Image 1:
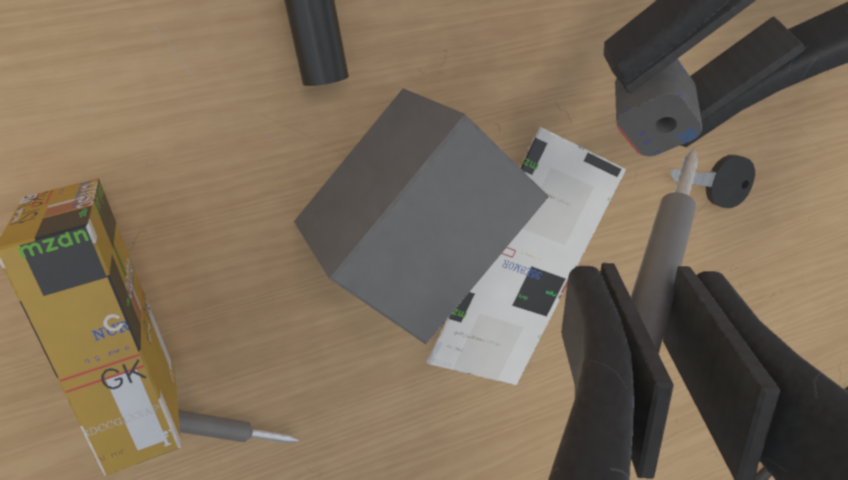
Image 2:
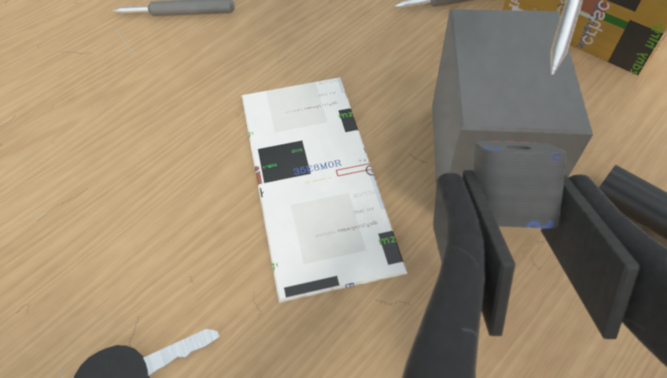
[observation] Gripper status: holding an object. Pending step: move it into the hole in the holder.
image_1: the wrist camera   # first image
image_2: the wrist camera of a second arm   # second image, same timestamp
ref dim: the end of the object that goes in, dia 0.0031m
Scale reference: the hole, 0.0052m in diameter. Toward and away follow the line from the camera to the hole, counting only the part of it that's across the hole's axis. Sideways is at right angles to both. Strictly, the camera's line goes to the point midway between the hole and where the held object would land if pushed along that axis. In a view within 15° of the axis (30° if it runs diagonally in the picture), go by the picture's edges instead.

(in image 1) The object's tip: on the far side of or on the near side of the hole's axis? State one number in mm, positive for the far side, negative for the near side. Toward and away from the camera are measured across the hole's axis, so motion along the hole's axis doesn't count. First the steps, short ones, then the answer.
Image 1: leading end at (694, 148), hole at (666, 125)
Image 2: leading end at (552, 74), hole at (518, 147)
Let g be the gap along the axis, d the offset away from image 1's camera, and s the offset to the right in image 1
s ≈ 5.5 mm
In image 1 it looks 6.2 mm out along the axis: 0.67 g + 0.74 d - 0.02 s = 6.2
In image 2 it looks 14.6 mm out along the axis: 0.99 g + 0.01 d - 0.13 s = 14.6
Solving: g = 15.5 mm, d = -5.5 mm
Answer: -5.5
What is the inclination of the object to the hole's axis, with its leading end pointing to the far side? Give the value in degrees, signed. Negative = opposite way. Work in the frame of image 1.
9
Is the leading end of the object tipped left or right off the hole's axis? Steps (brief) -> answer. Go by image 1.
Leading end at (694, 148)
50 mm back along its center line: (647, 313)
If it were straight, that would be at (722, 342)
The difference has a component of 70.4 px left
At about 5.99 px/mm, that's 70.4 / 5.99 = 11.8 mm
Its rear end leans asin(11.8 / 50) = 14° that way, so its leading end points right
Answer: right
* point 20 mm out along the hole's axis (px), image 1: (672, 183)
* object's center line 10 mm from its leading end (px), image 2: (566, 24)
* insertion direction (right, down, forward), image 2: [-0.02, 0.97, 0.22]
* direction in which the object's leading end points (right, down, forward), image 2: [-0.26, 0.96, 0.08]
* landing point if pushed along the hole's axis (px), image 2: (543, 152)
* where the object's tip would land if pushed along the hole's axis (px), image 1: (687, 103)
